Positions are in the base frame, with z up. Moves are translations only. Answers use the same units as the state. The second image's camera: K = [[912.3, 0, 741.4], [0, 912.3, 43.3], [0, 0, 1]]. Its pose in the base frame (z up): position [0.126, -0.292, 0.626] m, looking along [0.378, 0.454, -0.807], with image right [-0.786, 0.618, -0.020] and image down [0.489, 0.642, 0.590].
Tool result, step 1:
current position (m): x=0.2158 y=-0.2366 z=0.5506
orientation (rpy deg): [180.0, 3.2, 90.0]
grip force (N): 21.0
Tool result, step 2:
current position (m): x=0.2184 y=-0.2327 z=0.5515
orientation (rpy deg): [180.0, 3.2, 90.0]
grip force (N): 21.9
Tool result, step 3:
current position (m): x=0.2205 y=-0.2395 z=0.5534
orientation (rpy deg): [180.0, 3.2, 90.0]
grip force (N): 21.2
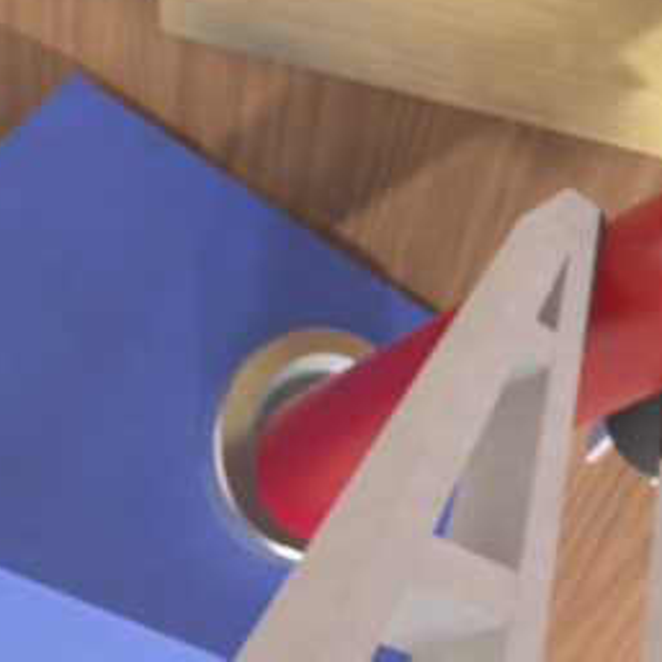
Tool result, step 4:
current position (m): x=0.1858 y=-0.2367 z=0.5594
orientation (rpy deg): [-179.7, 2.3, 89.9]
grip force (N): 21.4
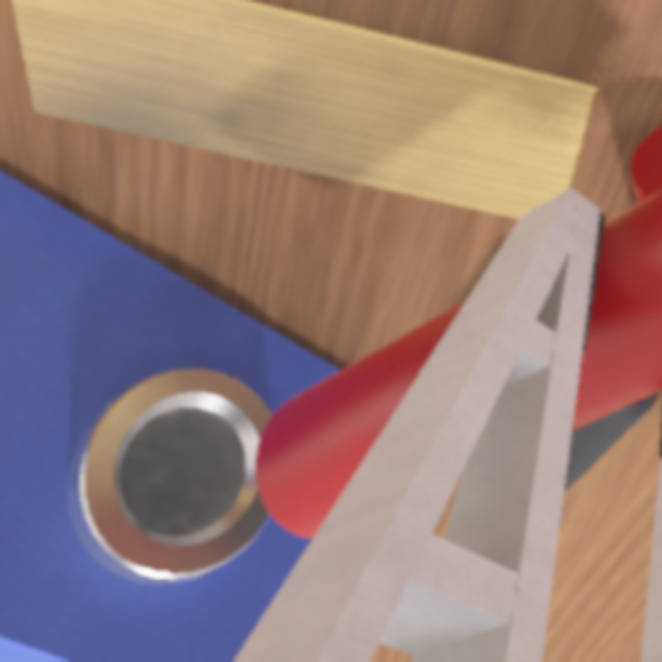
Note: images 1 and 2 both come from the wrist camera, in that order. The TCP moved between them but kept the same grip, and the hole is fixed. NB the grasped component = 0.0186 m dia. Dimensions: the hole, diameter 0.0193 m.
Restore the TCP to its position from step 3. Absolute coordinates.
x=0.2205 y=-0.2395 z=0.5534
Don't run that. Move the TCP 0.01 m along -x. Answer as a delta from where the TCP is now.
x=-0.0100 y=0.0000 z=0.0000
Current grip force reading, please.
21.4 N
